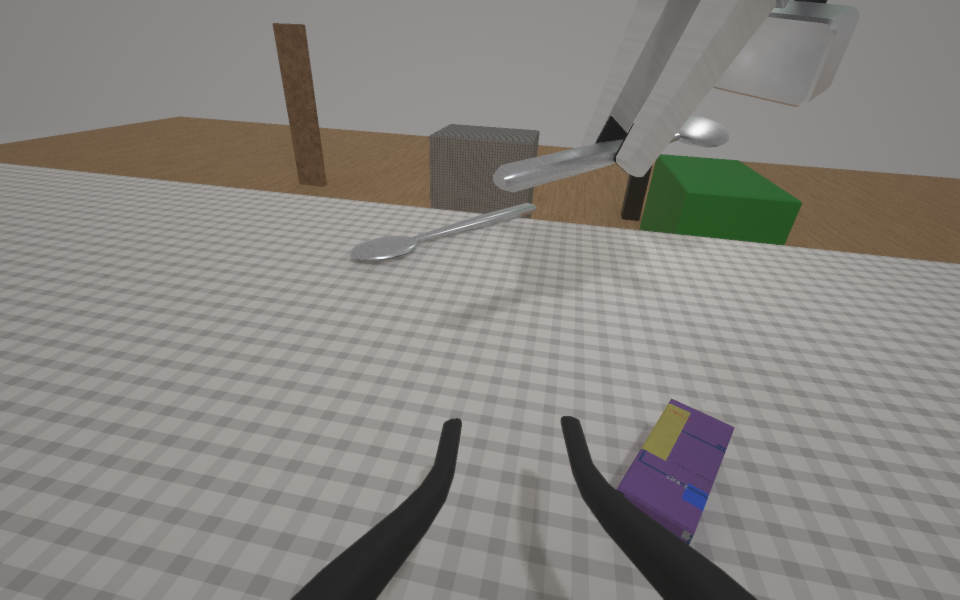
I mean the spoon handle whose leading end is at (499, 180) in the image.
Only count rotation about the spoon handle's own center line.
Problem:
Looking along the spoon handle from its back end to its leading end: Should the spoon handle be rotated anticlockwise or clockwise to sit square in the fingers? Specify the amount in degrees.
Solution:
13° clockwise
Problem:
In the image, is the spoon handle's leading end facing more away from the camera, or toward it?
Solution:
Toward
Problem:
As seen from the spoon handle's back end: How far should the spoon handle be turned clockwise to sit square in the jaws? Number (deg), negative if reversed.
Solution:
13
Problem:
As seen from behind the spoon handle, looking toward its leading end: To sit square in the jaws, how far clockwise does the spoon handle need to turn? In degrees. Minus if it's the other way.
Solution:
13
